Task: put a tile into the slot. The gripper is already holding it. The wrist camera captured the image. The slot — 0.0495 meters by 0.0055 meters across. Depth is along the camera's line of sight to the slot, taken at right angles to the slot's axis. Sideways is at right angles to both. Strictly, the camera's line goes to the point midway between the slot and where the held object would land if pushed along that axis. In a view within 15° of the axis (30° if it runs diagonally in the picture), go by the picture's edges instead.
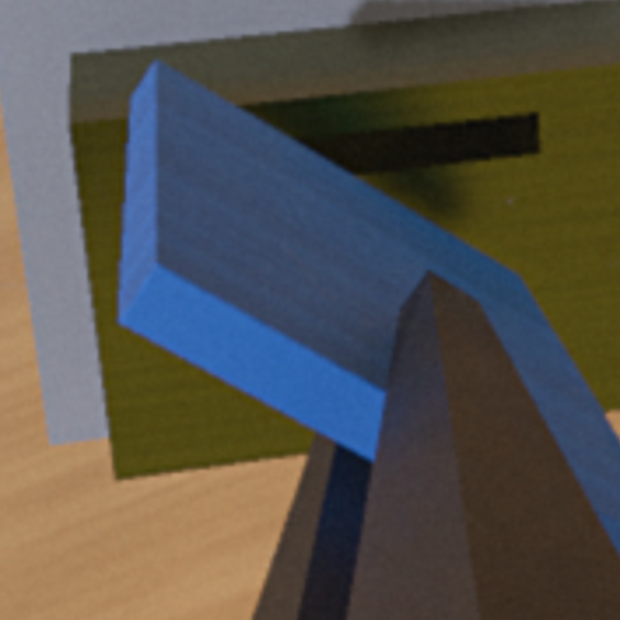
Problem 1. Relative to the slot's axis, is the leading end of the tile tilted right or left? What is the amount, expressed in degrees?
Right, 1°
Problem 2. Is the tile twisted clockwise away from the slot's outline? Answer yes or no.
Yes
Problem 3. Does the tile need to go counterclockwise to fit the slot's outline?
Yes
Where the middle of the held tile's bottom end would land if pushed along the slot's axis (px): (318, 157)
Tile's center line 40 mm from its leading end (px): (374, 313)
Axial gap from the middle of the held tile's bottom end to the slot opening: 10.6 mm
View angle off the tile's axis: 18°
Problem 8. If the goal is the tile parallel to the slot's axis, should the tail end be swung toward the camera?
No
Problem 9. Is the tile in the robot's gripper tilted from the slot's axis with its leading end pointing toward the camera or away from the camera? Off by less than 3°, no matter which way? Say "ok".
Away
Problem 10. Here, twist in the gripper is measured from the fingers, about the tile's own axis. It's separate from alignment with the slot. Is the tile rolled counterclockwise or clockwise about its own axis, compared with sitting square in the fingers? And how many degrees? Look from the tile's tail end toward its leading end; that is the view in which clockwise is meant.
0°
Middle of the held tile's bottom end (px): (330, 188)
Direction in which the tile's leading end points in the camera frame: [-0.14, -0.25, 0.96]
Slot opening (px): (339, 156)
